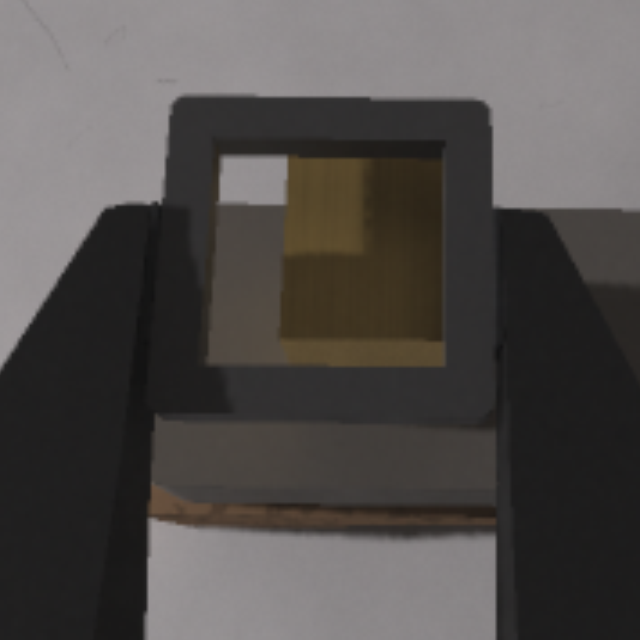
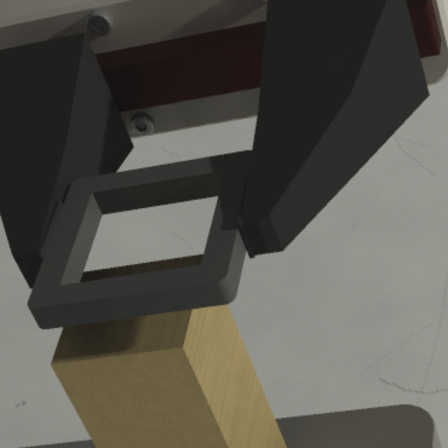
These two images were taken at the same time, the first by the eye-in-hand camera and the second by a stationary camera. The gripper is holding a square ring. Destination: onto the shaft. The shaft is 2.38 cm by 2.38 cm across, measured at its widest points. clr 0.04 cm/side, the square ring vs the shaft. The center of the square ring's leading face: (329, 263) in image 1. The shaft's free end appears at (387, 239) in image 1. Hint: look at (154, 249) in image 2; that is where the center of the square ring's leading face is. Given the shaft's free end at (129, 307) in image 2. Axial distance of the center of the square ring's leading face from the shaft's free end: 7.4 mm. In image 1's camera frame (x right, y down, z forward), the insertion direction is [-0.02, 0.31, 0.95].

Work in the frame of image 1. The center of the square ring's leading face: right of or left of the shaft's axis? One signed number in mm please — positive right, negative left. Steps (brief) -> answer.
Leading end at (329, 263), shaft at (387, 239)
Gap along the axis ≈ 7.4 mm
Pushed straight on, it lands at (332, 283)
Its miss has a component of 58.5 px left
Scale that way ≈ 8.73 px/mm
Offset = 58.5 / 8.73 = 6.7 mm
Answer: -6.7

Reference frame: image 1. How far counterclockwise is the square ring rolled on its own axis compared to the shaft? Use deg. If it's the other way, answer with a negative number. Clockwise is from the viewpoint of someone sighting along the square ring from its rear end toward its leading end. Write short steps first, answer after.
Across its leading end, its midline runs from (167, 261) to (489, 265)
Matched to the shaft, that would run from (167, 261) to (489, 265)
So it's rolled about 0°
Answer: 0

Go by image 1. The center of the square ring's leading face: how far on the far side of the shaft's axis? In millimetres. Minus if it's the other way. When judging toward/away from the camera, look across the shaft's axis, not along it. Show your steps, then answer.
Image 1: leading end at (329, 263), shaft at (387, 239)
Image 2: leading end at (154, 249), shaft at (129, 307)
Let g be the gap along the axis, d the offset away from image 1's camera, and s the offset to the right in image 1
s ≈ -6.7 mm
In image 1 it looks -2.4 mm out along the axis: 0.33 g + 0.94 d + 0.08 s = -2.4
In image 2 it looks 7.1 mm out along the axis: 0.81 g - 0.55 d + 0.21 s = 7.1
Solving: g = 7.4 mm, d = -4.6 mm
Answer: -4.6

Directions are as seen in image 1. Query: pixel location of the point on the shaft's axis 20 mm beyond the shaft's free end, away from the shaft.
(385, 173)

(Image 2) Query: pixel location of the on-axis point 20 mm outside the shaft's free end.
(86, 216)

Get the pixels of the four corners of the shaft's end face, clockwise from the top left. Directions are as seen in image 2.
(81, 272), (206, 253), (182, 347), (50, 364)

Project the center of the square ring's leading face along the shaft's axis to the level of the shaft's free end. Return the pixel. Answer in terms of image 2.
(168, 282)

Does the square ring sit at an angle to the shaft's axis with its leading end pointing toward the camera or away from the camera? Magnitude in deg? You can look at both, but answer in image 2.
0°
